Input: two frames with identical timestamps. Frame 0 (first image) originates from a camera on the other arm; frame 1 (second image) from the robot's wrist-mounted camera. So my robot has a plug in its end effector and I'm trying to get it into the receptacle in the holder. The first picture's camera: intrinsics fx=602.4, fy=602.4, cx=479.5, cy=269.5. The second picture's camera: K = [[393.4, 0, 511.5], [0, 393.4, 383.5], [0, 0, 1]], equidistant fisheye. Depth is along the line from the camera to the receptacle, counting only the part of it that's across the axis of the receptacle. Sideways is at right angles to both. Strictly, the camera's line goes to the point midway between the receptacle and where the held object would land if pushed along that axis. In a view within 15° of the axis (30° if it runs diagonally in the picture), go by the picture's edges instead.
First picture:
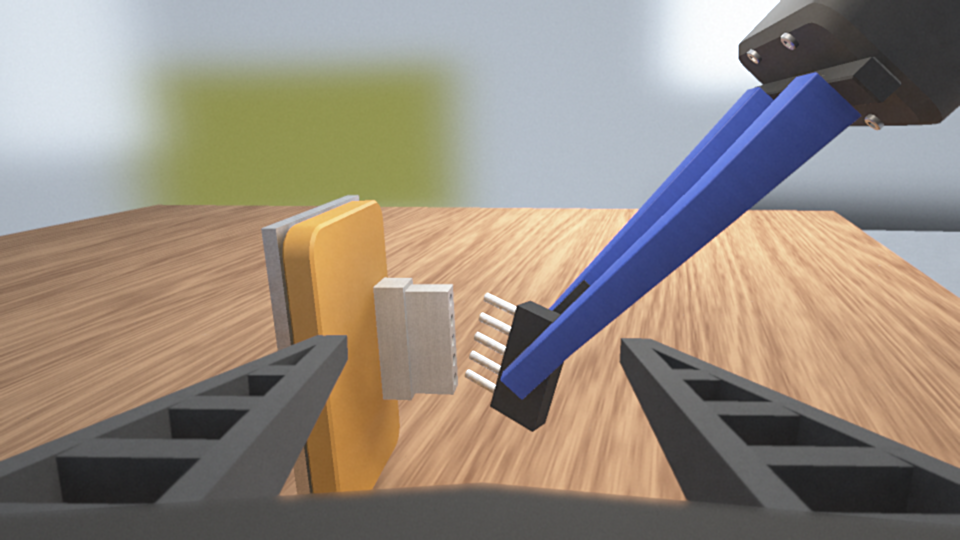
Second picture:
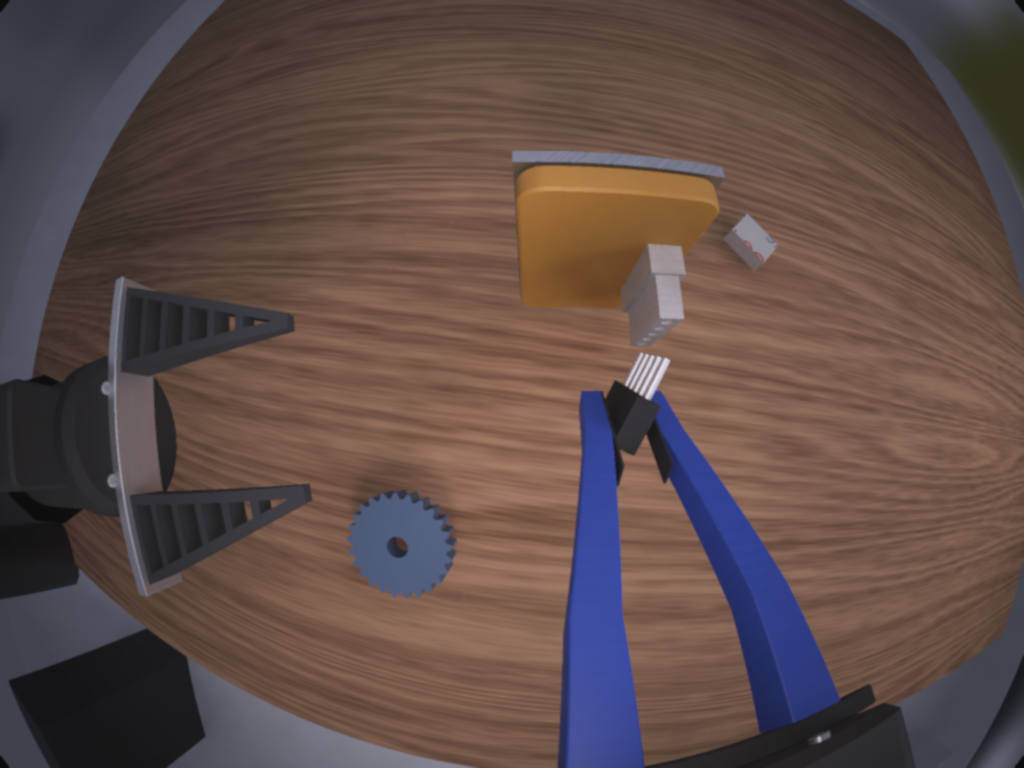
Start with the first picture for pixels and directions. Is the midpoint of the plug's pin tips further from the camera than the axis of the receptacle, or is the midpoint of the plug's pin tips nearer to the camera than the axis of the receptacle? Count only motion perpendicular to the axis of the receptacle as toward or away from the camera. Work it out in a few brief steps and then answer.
The first picture: leading end at (476, 336), receptacle at (453, 340)
The second picture: leading end at (653, 356), receptacle at (654, 334)
Let g be the gap along the axis, d the offset away from the first picture's camera, and s the offset downward in the first picture
s ≈ -1.6 mm
In the first picture it looks 8.6 mm out along the axis: 0.98 g + 0.21 d = 8.6
In the second picture it looks -1.1 mm across the axis (right is positive): 0.76 d - 0.65 s = -1.1
Solving: g = 9.4 mm, d = -2.8 mm
=> nearer

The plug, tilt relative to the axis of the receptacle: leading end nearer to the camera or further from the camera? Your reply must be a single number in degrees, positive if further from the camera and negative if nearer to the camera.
21

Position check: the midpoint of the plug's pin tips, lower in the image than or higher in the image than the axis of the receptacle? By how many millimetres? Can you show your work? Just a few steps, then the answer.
Leading end at (476, 336), receptacle at (453, 340)
Gap along the axis ≈ 9.4 mm
Pushed straight in, it lands at (451, 335)
Its miss has a component of 4.2 px toward the top of the picture
Scale that way ≈ 2.67 px/mm
Offset = 4.2 / 2.67 = 1.6 mm
=> 1.6 mm higher

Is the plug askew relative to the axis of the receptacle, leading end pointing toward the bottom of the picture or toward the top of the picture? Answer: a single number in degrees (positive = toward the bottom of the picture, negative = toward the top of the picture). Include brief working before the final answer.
Leading end at (476, 336)
30 mm back along its center line: (543, 372)
If it were straight, that would be at (557, 338)
The difference has a component of 33.9 px toward the bottom of the picture
At about 2.84 px/mm, that's 33.9 / 2.84 = 11.9 mm
Its back end leans asin(11.9 / 30) = 23° that way, so its leading end points toward the top of the picture
=> -23

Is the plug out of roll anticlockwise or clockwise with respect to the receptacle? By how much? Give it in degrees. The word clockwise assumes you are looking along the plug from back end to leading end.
2° clockwise

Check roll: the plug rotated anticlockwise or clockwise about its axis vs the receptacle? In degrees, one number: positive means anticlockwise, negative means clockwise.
-2
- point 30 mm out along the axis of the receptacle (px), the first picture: (532, 341)
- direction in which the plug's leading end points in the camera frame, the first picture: [-0.78, -0.36, 0.51]
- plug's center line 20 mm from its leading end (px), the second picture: (629, 402)
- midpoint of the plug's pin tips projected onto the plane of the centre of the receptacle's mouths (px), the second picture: (651, 332)
